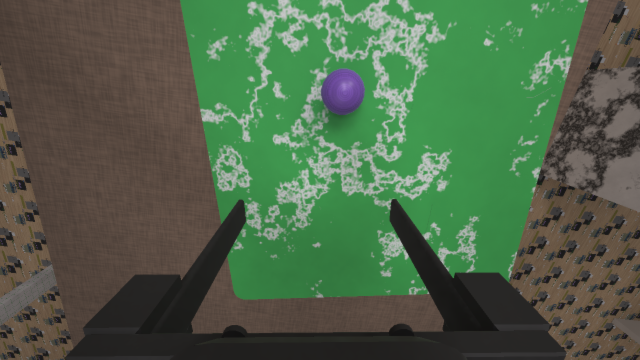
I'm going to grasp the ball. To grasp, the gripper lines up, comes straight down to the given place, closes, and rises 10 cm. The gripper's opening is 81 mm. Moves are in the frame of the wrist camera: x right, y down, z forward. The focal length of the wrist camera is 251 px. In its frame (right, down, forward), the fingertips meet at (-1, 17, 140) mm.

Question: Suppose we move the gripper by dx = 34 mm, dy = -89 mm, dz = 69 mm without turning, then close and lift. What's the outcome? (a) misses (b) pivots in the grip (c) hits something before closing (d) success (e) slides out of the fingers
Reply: d

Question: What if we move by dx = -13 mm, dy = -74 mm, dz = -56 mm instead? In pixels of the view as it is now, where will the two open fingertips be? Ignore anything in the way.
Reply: (155, 10) and (397, 10)

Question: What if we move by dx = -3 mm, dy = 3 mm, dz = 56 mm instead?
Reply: (262, 205) and (365, 205)

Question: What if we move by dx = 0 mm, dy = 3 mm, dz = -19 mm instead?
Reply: (233, 221) and (400, 220)

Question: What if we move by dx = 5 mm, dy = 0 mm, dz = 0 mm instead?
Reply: (254, 211) and (399, 210)

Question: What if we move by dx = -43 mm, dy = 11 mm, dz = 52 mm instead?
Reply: (209, 216) and (315, 216)

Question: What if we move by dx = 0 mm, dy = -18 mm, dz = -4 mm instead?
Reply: (243, 178) and (391, 177)

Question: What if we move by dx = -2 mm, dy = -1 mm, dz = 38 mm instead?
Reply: (258, 202) and (372, 202)

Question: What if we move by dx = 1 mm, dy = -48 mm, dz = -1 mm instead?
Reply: (247, 125) and (392, 125)
